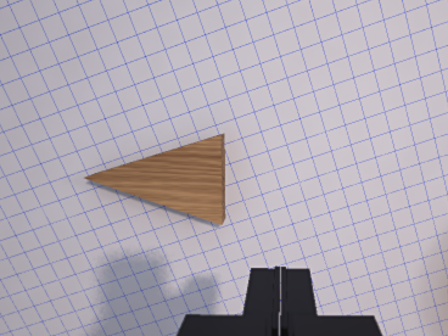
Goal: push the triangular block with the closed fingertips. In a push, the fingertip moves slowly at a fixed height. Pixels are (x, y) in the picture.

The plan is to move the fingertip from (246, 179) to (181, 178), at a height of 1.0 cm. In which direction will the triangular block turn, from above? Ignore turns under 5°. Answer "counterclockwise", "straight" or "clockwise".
straight
